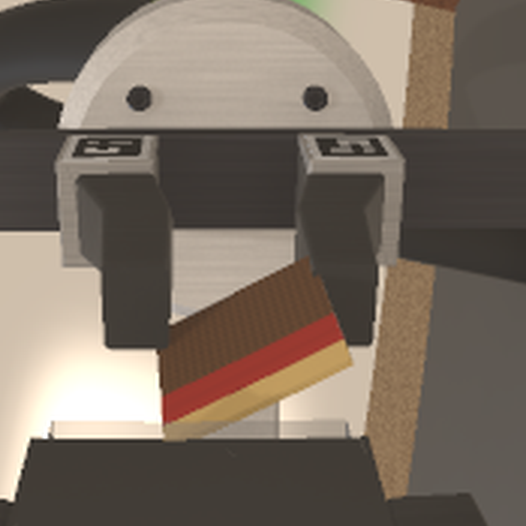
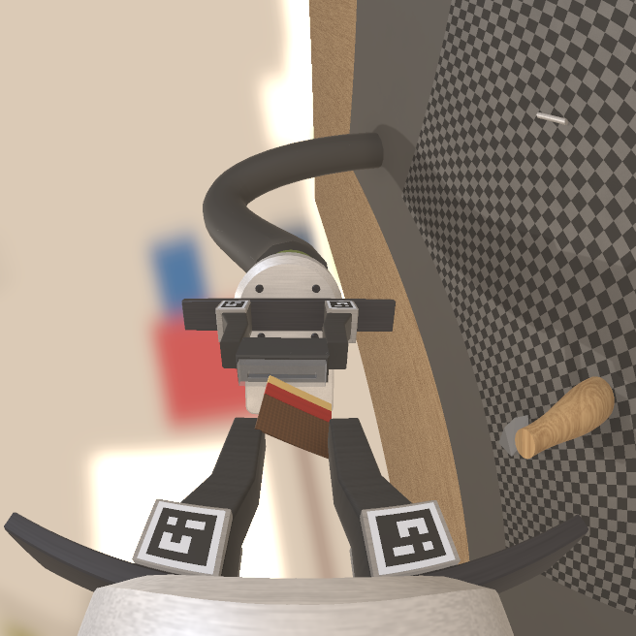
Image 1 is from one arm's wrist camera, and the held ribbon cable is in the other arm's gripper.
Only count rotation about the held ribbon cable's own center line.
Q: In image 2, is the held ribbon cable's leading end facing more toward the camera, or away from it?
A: away
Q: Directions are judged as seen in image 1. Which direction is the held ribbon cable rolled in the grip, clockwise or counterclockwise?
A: counterclockwise
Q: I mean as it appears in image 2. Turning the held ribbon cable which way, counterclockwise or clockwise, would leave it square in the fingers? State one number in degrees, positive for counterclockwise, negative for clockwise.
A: 28
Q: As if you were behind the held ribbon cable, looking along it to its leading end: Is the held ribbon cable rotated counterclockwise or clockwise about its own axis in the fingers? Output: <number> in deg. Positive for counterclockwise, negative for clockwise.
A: -28
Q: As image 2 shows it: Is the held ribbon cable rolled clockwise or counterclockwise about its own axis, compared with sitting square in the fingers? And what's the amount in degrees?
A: 28 degrees clockwise
